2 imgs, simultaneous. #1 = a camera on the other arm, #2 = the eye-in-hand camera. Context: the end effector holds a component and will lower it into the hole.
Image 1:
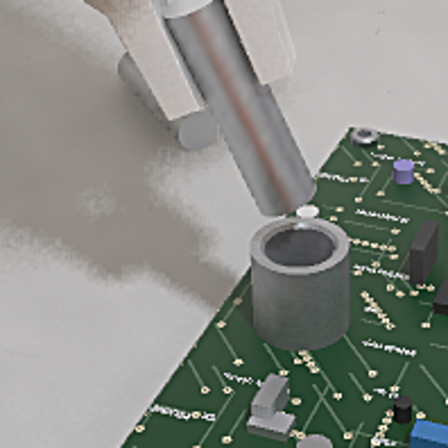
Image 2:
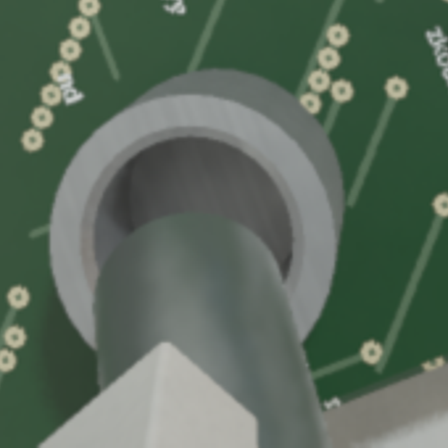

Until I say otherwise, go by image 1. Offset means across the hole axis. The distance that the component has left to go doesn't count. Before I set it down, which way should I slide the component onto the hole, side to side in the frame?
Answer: Right

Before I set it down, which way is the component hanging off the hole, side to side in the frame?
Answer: Left

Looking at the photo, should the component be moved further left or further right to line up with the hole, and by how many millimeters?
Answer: Further right, 1.7 mm

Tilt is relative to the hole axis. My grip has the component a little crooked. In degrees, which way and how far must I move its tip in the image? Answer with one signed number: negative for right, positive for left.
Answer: 21°

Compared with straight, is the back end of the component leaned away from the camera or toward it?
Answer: Away from the camera
